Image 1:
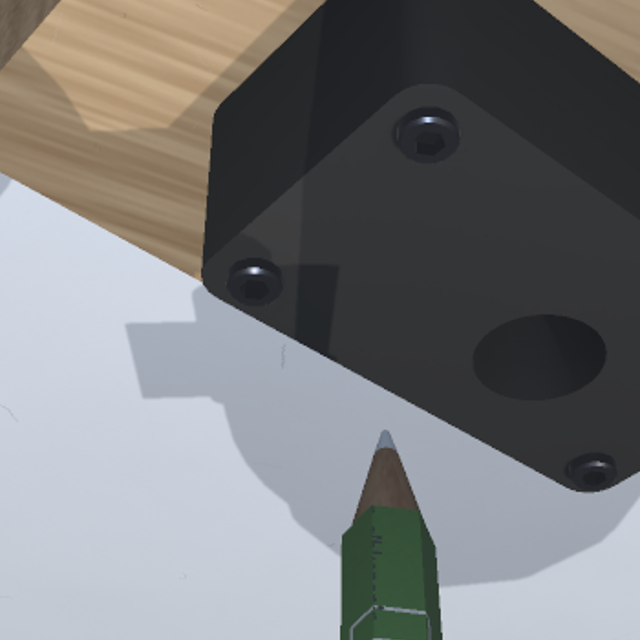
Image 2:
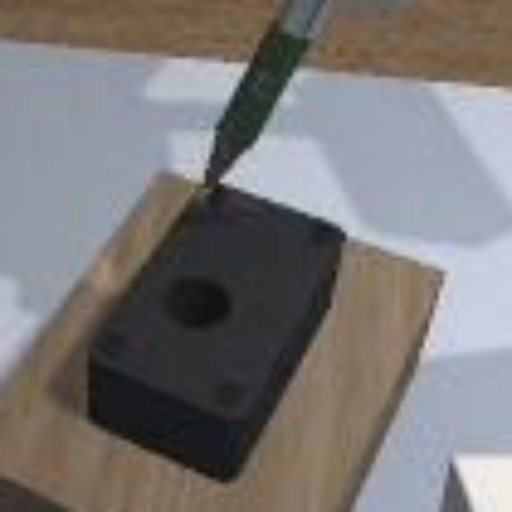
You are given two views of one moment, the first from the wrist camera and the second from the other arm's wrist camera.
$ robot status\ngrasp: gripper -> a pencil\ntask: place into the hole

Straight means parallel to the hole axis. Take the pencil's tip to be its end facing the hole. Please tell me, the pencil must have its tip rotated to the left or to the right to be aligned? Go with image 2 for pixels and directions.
To the right.

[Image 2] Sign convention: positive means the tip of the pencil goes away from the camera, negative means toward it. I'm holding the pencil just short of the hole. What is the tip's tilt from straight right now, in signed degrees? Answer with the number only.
-7

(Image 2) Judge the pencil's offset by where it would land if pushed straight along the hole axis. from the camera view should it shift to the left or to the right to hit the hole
to the right

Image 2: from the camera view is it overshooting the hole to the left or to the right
to the left

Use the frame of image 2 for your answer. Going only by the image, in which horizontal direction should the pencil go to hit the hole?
Rightward

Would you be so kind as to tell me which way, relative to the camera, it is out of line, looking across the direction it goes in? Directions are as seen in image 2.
Away from the camera

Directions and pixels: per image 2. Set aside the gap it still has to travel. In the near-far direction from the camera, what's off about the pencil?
It's too far from the camera.

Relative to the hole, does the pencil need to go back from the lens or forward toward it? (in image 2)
Forward toward the lens, 19.0 mm.
